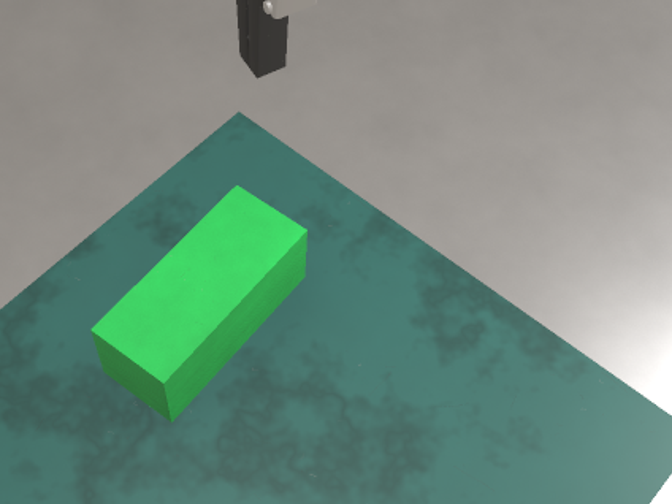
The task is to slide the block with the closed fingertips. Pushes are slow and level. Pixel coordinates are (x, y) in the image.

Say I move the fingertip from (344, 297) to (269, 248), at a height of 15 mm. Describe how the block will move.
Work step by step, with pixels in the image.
In the image, it goes mostly left.
The center of mass is at (204, 301). Projected to the push's height, it's at (205, 309).
The push's line passes above the center of mass.
Pushing left, above the center of mass, turns it counterclockwise.
Answer: It slides, and turns counterclockwise by about 25° (seen from above).
